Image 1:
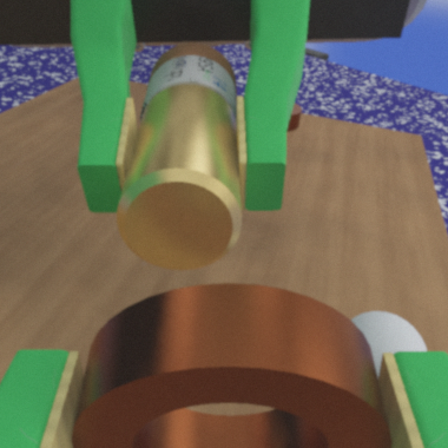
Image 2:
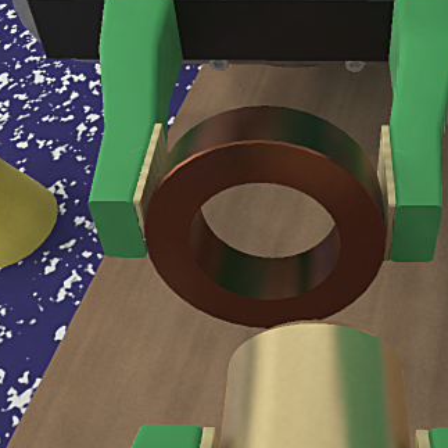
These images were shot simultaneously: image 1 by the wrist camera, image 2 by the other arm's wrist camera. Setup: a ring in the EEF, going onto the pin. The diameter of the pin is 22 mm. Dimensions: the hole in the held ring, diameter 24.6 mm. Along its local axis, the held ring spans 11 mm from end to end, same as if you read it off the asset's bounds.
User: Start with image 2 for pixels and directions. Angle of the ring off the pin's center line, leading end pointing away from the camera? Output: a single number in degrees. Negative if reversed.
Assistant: -9
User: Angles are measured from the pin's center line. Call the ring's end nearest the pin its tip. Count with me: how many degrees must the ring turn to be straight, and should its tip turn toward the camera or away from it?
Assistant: 9 degrees, away from the camera.
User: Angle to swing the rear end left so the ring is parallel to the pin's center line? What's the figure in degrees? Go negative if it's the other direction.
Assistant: 1
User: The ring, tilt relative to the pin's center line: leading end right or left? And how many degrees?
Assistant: 1 degree left
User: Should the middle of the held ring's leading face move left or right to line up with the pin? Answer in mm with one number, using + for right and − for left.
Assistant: 8.0
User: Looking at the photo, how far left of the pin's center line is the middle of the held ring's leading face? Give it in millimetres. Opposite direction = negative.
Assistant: 8.0
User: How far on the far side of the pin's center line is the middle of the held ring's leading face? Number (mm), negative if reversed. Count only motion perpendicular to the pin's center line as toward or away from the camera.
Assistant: 6.8
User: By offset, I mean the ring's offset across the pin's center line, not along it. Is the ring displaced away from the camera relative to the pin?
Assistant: Yes
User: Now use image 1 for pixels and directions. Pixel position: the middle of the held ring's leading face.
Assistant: [229, 371]
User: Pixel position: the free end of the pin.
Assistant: [178, 227]
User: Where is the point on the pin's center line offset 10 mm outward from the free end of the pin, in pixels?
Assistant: [174, 265]
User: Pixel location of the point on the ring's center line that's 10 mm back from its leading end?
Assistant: [230, 445]
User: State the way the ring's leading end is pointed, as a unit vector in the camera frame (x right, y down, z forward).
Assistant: [0.02, -0.62, 0.78]
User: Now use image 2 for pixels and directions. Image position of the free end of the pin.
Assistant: [315, 362]
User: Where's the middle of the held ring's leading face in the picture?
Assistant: [264, 245]
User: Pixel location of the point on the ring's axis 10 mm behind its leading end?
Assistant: [269, 208]
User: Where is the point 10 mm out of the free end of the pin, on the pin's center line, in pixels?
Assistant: [316, 298]
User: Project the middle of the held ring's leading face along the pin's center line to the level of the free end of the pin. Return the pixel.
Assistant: [253, 386]
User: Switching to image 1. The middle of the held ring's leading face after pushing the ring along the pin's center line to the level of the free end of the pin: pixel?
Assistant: [227, 255]
